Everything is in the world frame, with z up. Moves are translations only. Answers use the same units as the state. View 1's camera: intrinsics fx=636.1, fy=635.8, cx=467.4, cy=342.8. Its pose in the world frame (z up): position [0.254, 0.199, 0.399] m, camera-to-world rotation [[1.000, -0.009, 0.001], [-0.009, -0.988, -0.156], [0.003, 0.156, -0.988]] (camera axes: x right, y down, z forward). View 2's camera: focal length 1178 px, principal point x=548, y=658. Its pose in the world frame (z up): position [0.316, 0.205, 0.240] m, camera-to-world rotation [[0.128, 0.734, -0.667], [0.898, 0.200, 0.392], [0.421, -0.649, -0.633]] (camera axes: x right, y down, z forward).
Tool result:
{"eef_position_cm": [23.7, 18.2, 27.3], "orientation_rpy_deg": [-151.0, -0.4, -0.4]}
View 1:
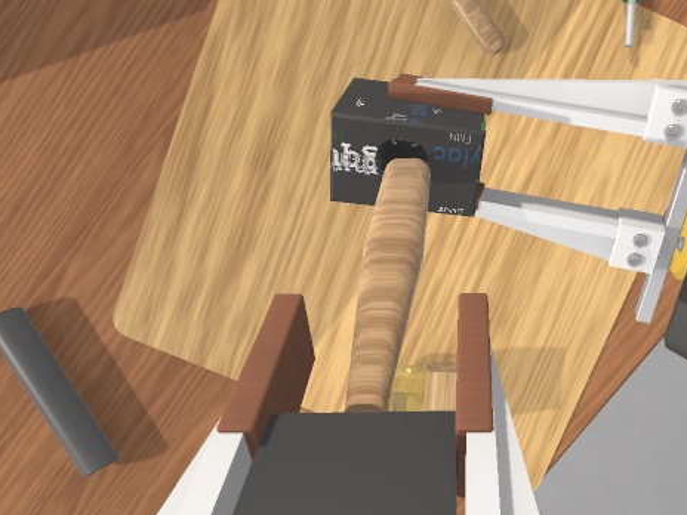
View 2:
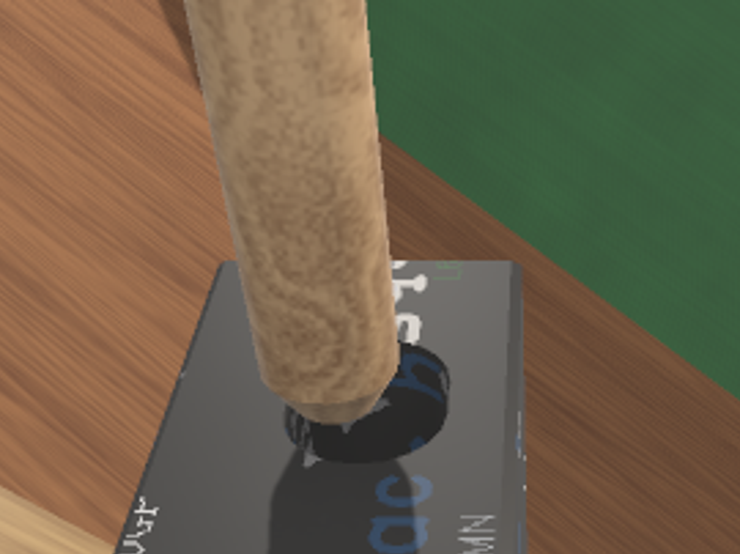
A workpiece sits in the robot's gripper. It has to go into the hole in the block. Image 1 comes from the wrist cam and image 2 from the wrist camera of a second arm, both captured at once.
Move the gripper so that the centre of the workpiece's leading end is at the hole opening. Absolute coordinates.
[23.5, 18.5, 27.2]
